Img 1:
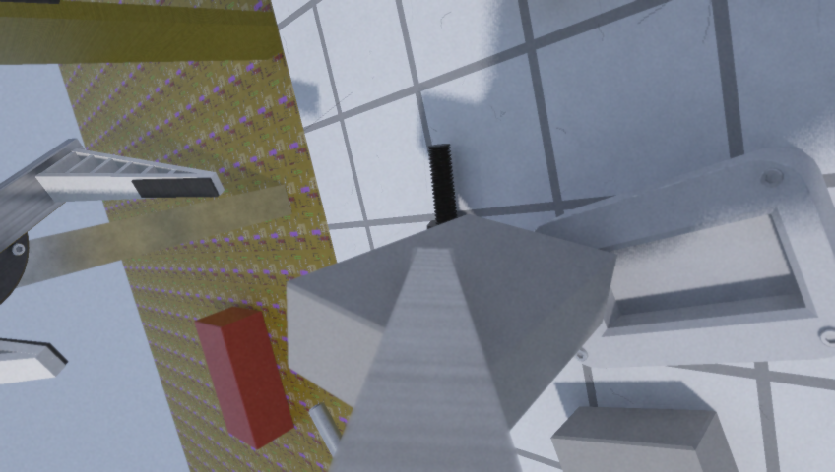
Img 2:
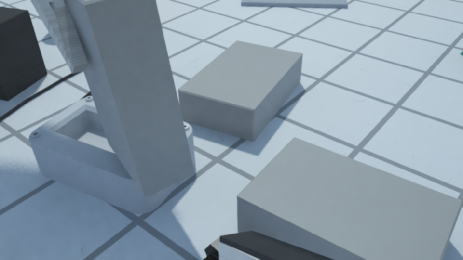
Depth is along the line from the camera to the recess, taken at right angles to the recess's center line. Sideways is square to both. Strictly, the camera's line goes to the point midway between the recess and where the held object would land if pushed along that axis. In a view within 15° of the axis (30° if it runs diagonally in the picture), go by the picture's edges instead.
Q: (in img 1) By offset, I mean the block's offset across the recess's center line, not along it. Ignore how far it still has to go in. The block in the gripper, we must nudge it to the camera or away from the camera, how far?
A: To the camera, 31.0 mm.
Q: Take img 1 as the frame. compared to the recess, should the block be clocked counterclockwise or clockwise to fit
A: counterclockwise
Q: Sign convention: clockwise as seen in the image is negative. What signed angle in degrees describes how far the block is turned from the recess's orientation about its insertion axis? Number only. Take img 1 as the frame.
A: -31
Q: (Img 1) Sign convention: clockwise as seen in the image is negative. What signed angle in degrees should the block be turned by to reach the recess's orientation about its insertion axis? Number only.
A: 31
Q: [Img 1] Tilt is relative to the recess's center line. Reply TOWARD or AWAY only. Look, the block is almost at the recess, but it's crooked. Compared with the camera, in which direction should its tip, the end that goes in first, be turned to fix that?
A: TOWARD
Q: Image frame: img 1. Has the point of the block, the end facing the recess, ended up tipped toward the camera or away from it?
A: Away from it
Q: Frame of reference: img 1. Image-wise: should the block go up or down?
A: Down
